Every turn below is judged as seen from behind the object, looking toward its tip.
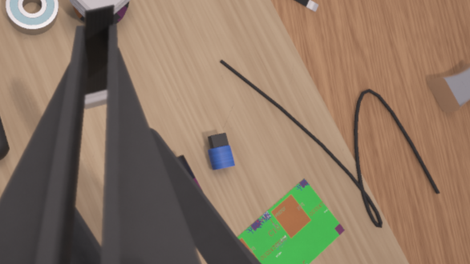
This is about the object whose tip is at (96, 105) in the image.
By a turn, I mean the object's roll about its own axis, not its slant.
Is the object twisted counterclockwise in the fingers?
yes
